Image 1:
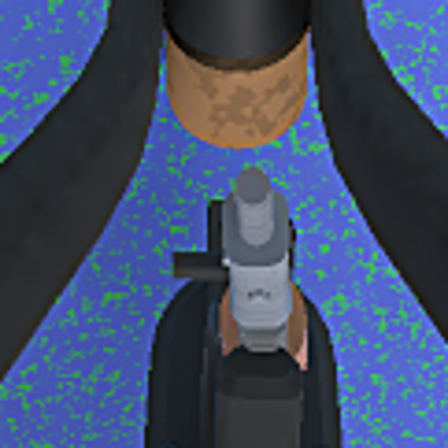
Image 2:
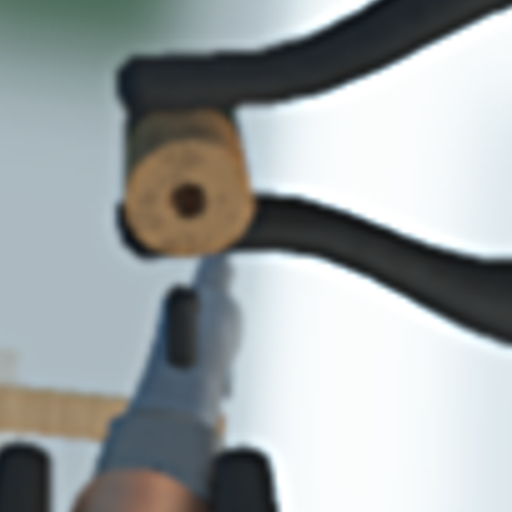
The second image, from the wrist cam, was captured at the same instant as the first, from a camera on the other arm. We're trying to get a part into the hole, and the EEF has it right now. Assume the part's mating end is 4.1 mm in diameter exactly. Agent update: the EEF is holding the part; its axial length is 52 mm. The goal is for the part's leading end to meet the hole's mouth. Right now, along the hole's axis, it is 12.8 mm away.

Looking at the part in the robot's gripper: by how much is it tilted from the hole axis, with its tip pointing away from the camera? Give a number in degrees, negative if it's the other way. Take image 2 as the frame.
-1
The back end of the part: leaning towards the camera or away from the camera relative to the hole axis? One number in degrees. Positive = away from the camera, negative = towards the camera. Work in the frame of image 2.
1
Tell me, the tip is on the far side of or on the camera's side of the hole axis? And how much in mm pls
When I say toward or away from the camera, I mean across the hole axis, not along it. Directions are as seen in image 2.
Far side, 2.0 mm
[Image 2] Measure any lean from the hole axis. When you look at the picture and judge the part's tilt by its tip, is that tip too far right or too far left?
The tip is too far right.
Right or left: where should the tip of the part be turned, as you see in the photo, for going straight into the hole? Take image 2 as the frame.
left
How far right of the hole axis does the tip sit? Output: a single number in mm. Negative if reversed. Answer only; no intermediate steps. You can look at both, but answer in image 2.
2.3
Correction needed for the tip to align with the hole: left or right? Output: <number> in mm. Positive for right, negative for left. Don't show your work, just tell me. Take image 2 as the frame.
-2.3
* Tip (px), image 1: (252, 185)
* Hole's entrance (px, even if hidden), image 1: (236, 85)
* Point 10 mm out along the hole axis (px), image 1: (237, 147)
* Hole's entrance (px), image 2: (187, 201)
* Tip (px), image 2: (216, 269)
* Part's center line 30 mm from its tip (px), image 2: (166, 448)
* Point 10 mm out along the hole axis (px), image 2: (191, 241)
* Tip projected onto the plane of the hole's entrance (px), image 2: (209, 214)
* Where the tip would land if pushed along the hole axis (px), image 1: (253, 106)
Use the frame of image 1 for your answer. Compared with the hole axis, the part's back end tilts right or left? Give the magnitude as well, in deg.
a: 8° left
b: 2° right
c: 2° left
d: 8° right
b
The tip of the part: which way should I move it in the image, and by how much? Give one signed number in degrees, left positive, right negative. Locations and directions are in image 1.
-2°
